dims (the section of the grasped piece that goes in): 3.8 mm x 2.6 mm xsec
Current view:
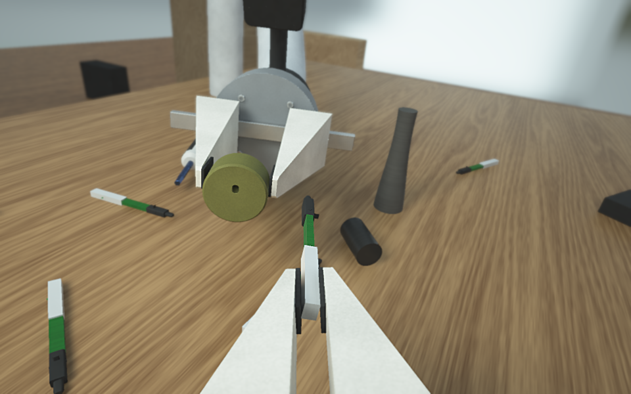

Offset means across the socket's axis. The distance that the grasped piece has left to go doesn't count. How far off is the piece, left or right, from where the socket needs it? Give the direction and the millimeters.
34.1 mm right
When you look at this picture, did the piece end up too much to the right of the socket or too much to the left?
right
